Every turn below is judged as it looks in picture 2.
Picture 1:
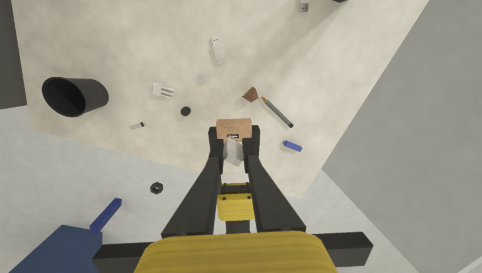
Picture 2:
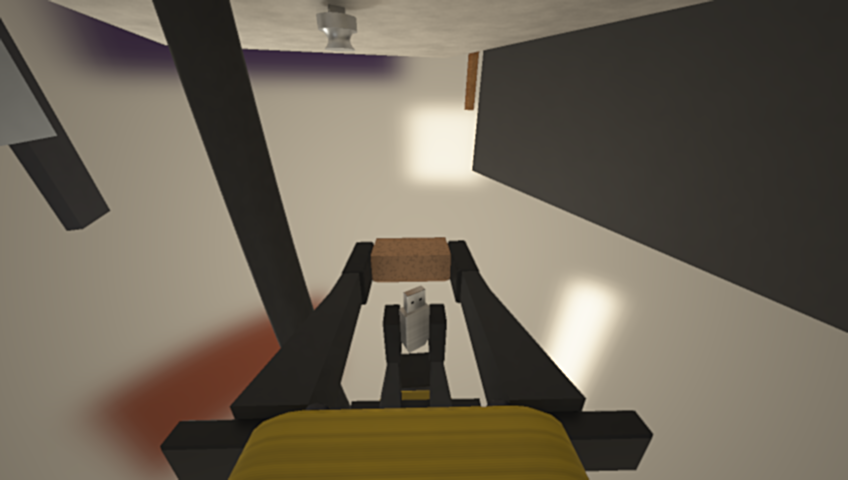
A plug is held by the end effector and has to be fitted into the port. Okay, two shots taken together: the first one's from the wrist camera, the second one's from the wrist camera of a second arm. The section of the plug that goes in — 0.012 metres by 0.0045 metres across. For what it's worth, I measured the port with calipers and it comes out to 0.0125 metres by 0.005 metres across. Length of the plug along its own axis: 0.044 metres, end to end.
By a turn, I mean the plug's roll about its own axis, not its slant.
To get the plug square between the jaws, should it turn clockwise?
Yes
